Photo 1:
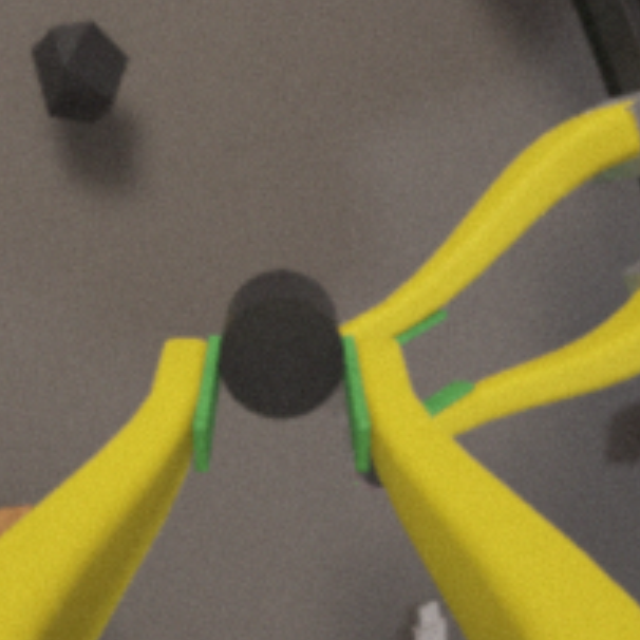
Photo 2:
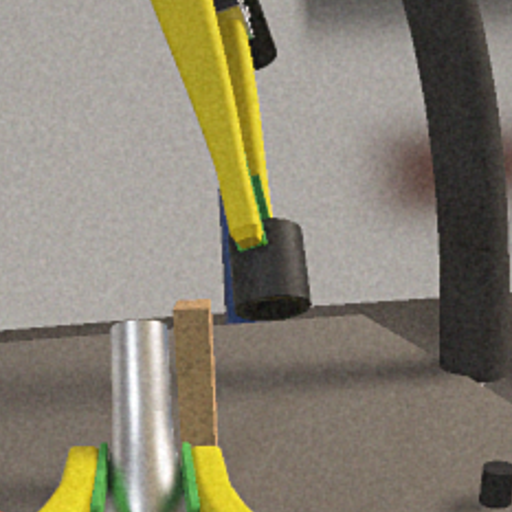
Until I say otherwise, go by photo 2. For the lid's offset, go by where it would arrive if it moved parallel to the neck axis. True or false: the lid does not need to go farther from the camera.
True
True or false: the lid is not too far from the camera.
False
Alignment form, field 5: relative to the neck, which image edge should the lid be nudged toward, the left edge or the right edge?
Left edge
